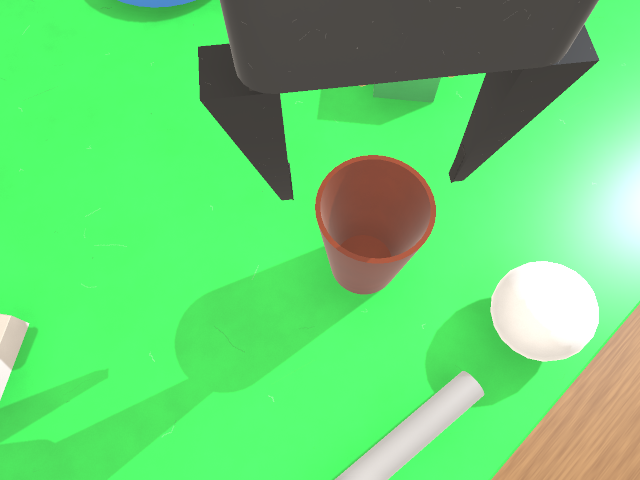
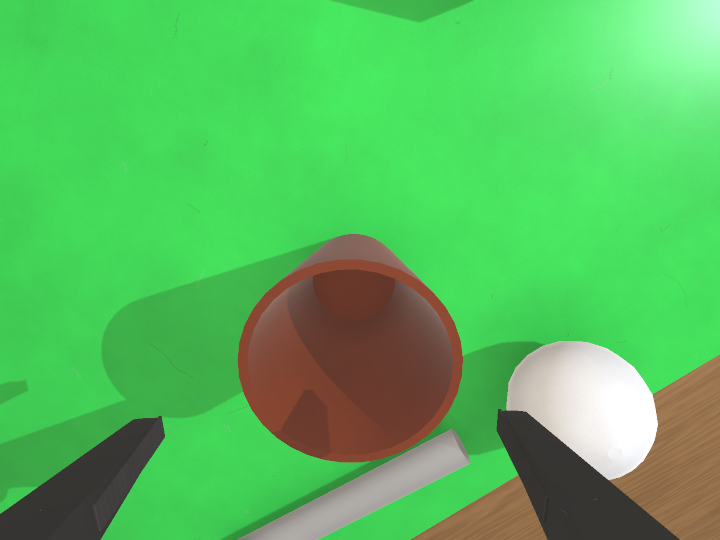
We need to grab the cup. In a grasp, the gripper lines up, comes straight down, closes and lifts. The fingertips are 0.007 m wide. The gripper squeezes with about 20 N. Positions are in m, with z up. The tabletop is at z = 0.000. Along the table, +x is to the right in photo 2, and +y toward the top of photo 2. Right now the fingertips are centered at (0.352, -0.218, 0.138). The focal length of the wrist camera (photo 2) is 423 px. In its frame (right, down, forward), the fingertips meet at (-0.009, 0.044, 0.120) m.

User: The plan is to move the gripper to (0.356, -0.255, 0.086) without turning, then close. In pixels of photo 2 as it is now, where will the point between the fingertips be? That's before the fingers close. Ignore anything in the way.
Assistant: (348, 423)

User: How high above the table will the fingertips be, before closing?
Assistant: 0.086 m

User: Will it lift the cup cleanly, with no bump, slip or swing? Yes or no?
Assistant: No

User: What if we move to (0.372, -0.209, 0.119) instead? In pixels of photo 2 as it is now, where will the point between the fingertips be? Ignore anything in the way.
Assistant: (396, 361)
